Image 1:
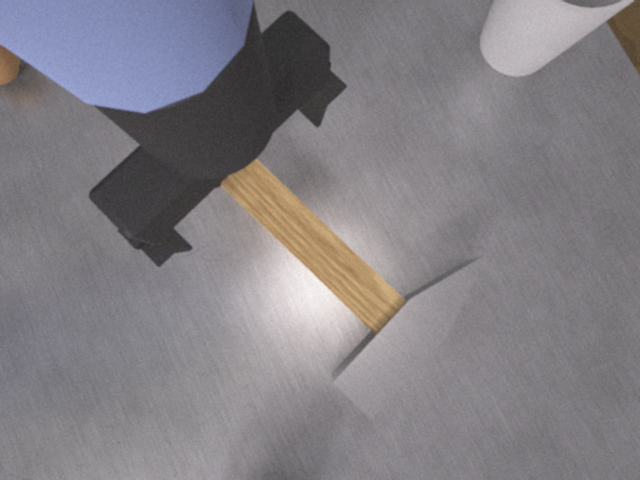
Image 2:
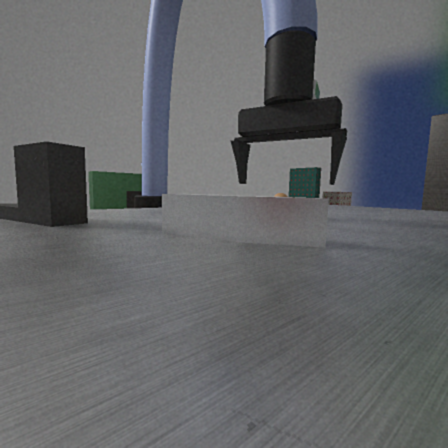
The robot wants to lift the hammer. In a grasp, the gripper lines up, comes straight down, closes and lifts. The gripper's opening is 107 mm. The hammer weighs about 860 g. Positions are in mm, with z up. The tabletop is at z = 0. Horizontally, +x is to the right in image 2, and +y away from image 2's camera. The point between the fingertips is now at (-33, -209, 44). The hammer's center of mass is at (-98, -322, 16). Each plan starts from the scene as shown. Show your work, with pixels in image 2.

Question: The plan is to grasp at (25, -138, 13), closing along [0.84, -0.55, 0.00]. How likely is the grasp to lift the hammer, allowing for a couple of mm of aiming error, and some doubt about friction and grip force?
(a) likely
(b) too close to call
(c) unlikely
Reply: Open fingertips: (277, 205) and (350, 209)
Their height above the table: 13 mm
Way in: clear.
Between the pads: nothing. They close 8 mm to the side of it.
Answer: c

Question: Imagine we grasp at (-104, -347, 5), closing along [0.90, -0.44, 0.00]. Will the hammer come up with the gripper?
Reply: Open fingertips: (165, 227) and (300, 241)
Their height above the table: 5 mm
Way in: a finger hits the hammer at (170, 194).
Answer: No.

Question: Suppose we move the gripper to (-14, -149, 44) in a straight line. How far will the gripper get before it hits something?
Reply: Path of the gripper's tip: (283, 184) to (288, 185)
Height above the table: 44 mm to 44 mm
Nothing is in the way.
Answer: All the way
